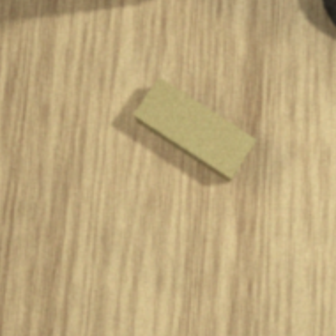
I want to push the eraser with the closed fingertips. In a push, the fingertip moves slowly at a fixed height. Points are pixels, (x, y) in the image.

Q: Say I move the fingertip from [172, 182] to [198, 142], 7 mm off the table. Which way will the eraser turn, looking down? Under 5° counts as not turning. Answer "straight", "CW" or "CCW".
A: CCW
